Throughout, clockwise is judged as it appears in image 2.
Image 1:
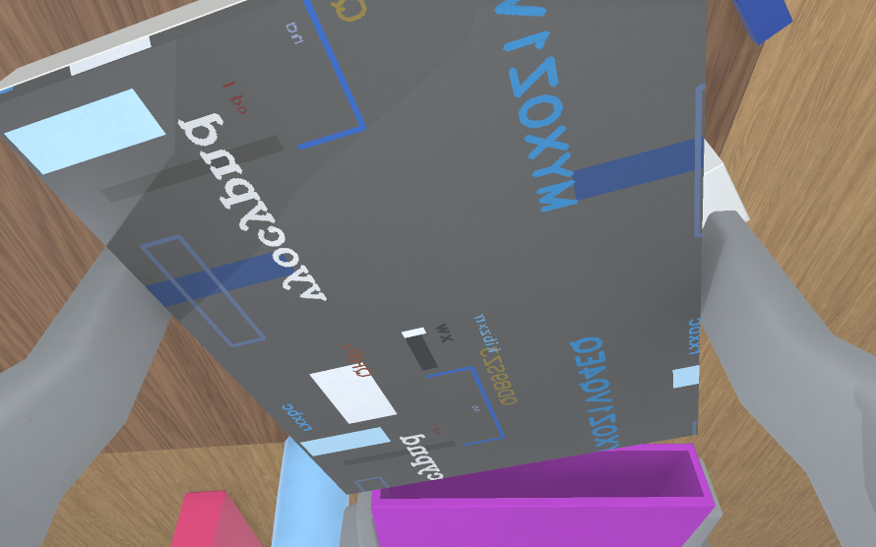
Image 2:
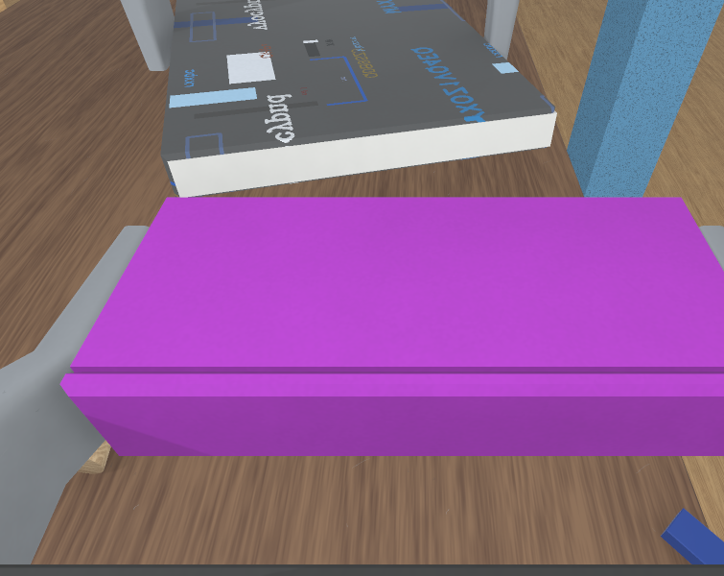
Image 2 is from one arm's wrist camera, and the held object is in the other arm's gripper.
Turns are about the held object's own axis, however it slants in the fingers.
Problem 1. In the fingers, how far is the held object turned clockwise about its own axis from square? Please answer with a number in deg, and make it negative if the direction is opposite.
0
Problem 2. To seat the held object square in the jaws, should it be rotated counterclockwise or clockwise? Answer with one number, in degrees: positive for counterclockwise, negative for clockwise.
0
